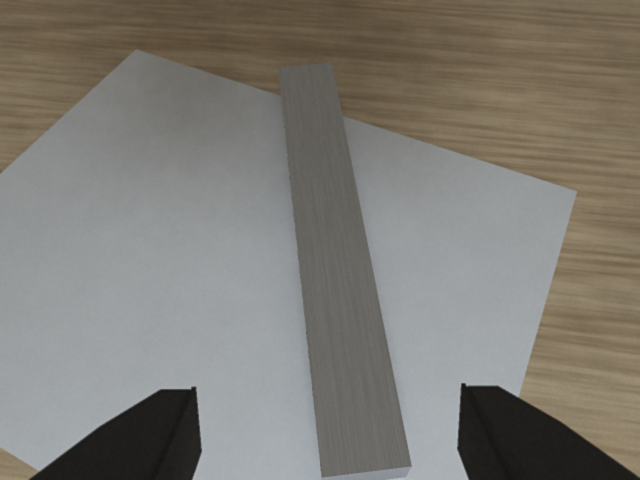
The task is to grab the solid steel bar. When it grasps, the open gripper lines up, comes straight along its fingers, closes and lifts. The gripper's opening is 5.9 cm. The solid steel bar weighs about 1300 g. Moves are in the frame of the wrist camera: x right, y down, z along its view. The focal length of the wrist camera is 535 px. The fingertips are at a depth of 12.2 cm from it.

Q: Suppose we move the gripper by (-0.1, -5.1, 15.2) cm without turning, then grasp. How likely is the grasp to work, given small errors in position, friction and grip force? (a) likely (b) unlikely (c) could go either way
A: c

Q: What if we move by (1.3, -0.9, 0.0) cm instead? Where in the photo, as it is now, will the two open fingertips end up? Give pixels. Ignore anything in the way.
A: (256, 381) and (516, 378)

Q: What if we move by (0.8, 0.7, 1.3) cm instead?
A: (243, 428) and (477, 425)
